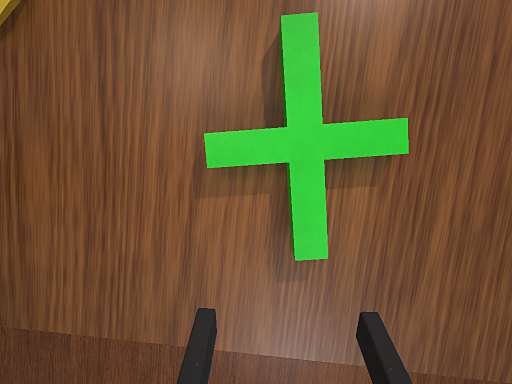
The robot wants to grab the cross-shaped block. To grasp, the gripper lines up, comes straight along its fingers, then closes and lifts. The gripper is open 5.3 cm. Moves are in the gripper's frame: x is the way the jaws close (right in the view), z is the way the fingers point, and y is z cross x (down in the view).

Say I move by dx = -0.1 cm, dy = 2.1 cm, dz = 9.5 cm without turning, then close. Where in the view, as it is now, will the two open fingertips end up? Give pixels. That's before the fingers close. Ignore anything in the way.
[236, 236] and [310, 237]

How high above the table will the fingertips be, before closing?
0.4 cm

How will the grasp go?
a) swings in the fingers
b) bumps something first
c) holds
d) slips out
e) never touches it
b

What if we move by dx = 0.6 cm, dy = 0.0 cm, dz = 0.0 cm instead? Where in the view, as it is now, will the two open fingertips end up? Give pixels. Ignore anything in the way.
[233, 321] and [374, 324]

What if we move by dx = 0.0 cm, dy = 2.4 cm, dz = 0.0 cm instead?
[219, 363] and [349, 367]

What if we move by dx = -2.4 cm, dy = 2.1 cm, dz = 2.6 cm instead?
[179, 308] and [286, 310]

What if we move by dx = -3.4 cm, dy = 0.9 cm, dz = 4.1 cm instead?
[164, 269] and [264, 271]
